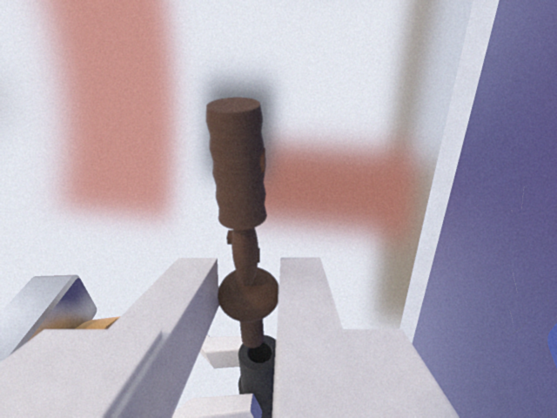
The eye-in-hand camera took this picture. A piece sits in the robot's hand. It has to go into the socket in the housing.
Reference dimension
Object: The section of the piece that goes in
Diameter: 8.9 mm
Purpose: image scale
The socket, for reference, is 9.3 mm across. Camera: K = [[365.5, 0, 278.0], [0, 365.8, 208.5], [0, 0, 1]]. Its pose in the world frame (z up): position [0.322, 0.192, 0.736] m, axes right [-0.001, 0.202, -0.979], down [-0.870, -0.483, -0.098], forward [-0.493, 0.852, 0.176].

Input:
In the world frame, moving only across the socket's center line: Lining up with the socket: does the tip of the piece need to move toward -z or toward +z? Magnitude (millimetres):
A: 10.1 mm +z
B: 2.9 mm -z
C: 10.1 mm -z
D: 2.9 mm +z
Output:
B
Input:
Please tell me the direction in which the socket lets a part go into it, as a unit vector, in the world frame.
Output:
[-1.00, 0.05, -0.01]
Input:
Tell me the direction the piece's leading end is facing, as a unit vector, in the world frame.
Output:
[-1.00, 0.05, -0.01]
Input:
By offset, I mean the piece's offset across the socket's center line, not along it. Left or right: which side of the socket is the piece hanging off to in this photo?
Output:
left
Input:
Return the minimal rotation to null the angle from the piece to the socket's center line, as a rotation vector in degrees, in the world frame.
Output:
[0, 0, 0]
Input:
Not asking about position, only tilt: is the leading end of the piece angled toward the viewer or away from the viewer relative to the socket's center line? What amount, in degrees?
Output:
0 deg
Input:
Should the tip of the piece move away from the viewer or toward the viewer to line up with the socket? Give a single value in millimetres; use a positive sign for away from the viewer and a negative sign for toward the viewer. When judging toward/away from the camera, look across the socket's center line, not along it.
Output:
-2.1
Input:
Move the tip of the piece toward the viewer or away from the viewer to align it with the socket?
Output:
toward
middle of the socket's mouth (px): [260, 351]
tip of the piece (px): [252, 338]
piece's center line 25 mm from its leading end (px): [249, 291]
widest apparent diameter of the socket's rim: 24 px
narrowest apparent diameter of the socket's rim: 20 px
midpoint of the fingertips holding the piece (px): [250, 280]
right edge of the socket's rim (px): [271, 350]
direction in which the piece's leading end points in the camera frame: [0.02, 0.85, 0.53]
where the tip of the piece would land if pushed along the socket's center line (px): [253, 348]
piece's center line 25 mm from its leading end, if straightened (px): [249, 291]
